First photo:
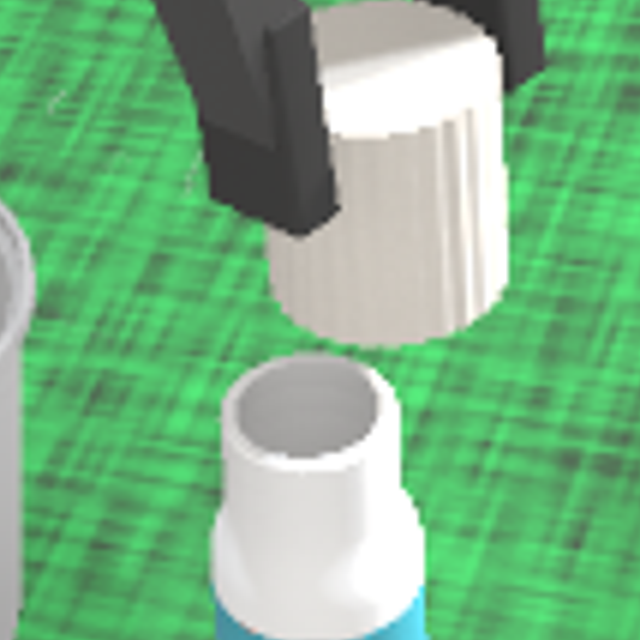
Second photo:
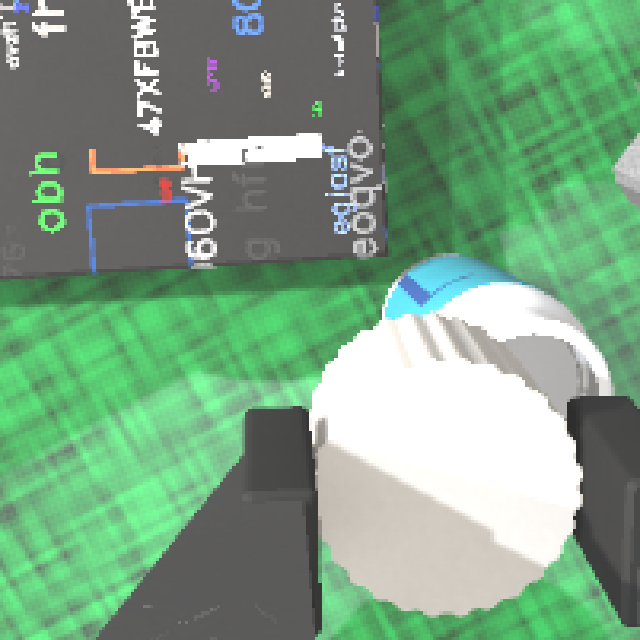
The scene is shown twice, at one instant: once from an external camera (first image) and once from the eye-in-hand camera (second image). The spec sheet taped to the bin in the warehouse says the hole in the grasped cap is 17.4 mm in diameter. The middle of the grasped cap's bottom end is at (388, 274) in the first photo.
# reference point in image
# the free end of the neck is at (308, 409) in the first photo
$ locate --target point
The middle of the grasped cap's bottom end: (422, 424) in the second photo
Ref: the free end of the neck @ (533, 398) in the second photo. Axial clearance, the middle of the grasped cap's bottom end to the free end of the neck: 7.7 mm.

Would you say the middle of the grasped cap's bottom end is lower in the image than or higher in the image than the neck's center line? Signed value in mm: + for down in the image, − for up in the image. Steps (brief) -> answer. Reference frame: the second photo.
Leading end at (422, 424), neck at (533, 398)
Gap along the axis ≈ 7.7 mm
Pushed straight on, it lands at (414, 409)
Its miss has a component of 11.5 px down in the image
Scale that way ≈ 9.9 px/mm
Offset = 11.5 / 9.9 = 1.2 mm
Answer: 1.2
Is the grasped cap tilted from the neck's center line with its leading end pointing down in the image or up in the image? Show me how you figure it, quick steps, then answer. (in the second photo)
Leading end at (422, 424)
20 mm back along its center line: (443, 482)
If it were straight, that would be at (449, 469)
The difference has a component of 13.2 px down in the image
At about 12.06 px/mm, that's 13.2 / 12.06 = 1.1 mm
Its back end leans asin(1.1 / 20) = 3° that way, so its leading end points up in the image
Answer: up
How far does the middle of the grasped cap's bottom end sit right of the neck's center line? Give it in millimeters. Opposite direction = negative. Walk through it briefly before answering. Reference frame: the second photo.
Leading end at (422, 424), neck at (533, 398)
Gap along the axis ≈ 7.7 mm
Pushed straight on, it lands at (414, 409)
Its miss has a component of 118.2 px left
Scale that way ≈ 10.1 px/mm
Offset = 118.2 / 10.1 = 11.7 mm
Answer: -11.7
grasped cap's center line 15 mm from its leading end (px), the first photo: (379, 135)
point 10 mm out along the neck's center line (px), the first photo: (303, 323)
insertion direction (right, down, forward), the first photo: [0.08, 0.76, 0.65]
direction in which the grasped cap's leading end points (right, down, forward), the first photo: [0.10, 0.79, 0.60]
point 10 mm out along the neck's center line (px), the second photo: (552, 416)
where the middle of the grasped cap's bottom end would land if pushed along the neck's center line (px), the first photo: (391, 340)
